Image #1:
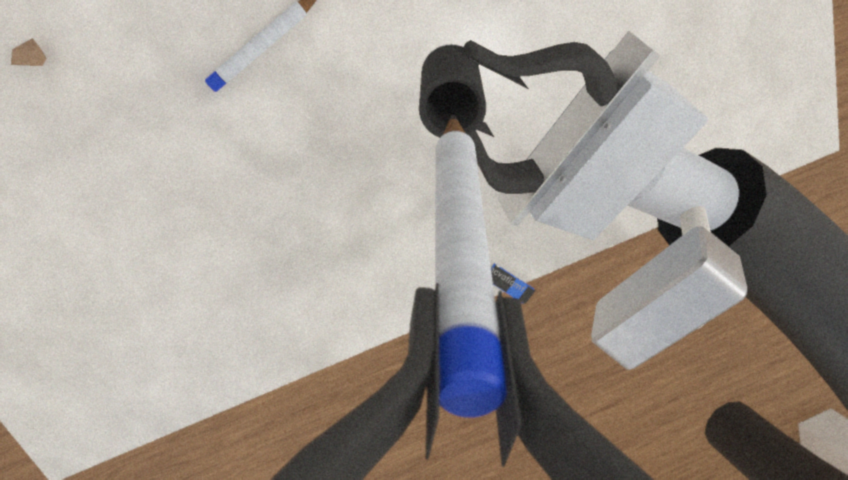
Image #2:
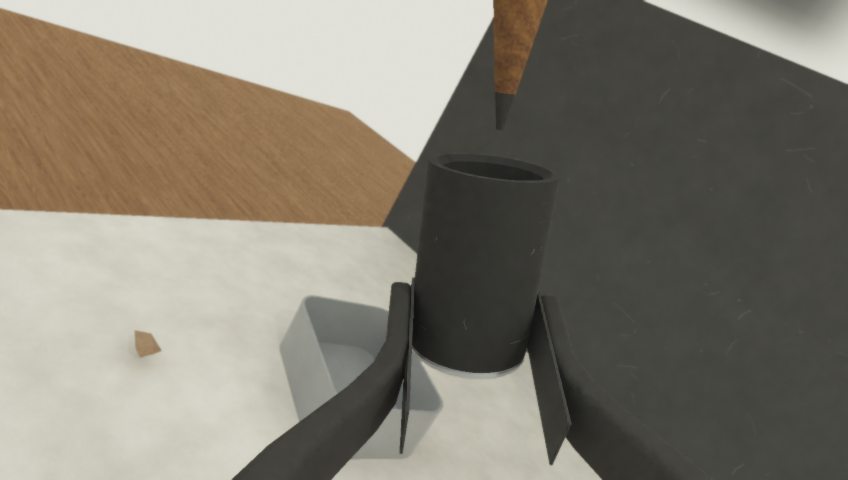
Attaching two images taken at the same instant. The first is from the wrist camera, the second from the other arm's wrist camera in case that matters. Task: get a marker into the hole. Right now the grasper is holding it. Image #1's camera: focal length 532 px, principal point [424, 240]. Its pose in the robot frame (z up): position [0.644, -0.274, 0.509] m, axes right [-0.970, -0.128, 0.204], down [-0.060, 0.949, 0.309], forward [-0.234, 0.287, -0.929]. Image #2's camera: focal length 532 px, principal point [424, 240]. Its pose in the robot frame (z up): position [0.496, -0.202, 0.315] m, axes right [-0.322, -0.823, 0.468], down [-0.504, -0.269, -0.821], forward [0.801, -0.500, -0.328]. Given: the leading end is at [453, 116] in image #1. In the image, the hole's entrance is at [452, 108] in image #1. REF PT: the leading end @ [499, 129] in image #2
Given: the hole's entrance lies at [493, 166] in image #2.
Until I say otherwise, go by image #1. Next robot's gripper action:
It's lined up and straight, so guide it straight in.
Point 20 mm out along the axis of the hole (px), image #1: [453, 130]
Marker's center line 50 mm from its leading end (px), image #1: [457, 180]
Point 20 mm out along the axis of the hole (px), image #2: [509, 63]
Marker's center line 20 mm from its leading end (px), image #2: [516, 22]
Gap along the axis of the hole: 7.4 mm
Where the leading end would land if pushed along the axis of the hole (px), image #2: [493, 166]
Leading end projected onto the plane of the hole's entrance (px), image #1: [452, 108]
